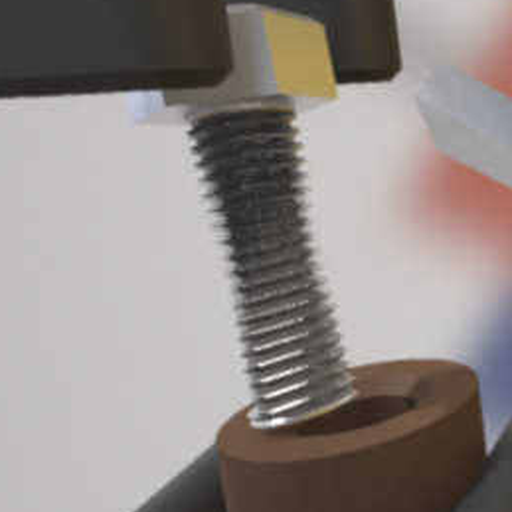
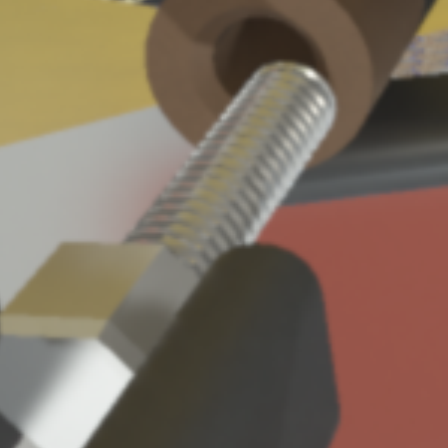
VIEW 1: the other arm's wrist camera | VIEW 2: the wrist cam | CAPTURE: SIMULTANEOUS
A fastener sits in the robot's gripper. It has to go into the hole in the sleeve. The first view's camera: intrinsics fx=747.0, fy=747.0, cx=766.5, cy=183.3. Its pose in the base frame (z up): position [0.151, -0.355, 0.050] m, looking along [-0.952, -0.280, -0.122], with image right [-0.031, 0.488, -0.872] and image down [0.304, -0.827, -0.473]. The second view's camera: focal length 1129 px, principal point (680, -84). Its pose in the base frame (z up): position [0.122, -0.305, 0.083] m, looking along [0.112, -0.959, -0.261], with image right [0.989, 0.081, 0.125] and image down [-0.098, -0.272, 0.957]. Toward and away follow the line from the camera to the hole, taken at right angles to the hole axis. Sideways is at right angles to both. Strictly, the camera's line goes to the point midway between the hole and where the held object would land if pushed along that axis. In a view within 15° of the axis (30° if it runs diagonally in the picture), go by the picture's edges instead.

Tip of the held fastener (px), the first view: (306, 411)
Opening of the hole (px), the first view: (356, 402)
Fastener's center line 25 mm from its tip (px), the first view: (242, 119)
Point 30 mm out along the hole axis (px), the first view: (306, 58)
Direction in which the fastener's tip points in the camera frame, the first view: [0.19, 0.98, 0.04]
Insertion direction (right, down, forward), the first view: [0.06, 0.99, 0.15]
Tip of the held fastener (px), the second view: (295, 98)
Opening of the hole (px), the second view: (258, 71)
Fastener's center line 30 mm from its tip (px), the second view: (101, 363)
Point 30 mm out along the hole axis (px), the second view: (79, 276)
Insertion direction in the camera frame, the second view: [0.02, -0.30, 0.95]
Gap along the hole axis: 0.7 mm
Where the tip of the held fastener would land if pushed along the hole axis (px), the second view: (297, 94)
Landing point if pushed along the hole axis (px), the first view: (307, 419)
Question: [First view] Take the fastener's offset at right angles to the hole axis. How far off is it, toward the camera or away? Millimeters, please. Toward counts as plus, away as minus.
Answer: +1.2 mm
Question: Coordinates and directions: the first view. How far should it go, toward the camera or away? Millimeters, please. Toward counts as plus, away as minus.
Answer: -1.2 mm
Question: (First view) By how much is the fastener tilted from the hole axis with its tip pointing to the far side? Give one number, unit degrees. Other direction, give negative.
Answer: -9
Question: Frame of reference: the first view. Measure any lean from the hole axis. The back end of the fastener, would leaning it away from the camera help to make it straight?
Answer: No
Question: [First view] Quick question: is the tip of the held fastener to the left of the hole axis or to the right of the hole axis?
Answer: Left
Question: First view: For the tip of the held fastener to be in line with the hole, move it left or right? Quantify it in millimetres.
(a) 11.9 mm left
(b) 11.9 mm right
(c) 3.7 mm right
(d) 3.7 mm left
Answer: c
